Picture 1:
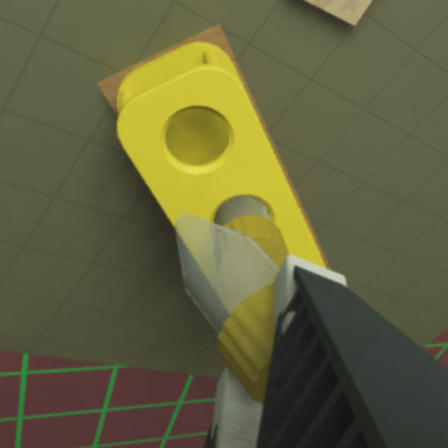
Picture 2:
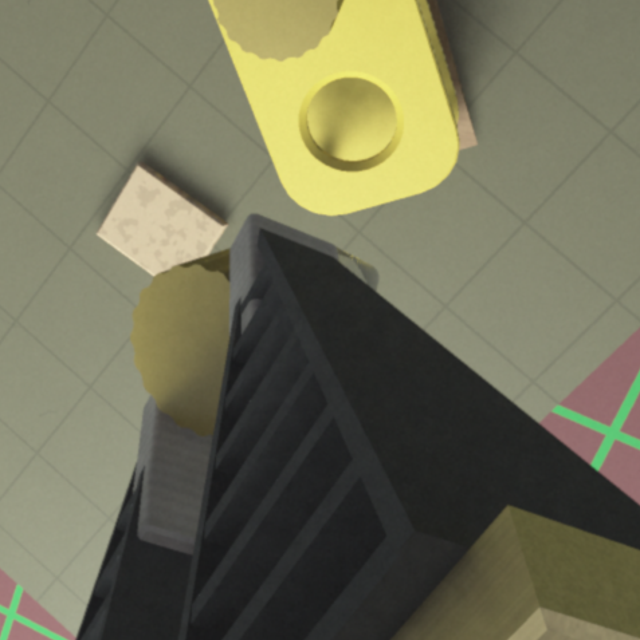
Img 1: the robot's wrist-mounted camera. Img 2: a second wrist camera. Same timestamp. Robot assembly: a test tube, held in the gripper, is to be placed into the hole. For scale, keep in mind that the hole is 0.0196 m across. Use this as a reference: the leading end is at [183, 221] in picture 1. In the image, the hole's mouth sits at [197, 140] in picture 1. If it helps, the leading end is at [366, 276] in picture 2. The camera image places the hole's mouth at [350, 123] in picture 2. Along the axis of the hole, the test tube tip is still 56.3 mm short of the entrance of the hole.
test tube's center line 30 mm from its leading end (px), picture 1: [254, 308]
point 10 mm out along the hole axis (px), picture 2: [346, 139]
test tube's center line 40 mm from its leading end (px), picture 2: [227, 339]
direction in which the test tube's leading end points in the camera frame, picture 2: [0.55, -0.19, 0.81]
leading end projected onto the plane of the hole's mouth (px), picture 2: [386, 155]
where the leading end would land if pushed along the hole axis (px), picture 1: [168, 122]

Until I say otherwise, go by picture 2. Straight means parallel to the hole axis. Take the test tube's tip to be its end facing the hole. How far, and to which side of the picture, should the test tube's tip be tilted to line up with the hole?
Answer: 25° to the left

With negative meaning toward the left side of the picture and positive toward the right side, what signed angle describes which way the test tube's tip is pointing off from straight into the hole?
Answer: +25°

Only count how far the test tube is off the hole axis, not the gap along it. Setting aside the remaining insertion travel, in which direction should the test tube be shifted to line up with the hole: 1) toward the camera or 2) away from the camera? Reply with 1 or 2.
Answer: 1

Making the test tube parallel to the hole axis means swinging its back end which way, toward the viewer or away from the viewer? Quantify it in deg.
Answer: away, 9°

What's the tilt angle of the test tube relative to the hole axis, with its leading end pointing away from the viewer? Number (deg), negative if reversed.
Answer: 9

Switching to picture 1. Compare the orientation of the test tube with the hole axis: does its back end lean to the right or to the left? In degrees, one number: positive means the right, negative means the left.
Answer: 23

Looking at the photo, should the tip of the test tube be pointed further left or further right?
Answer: It should be pointed further right.
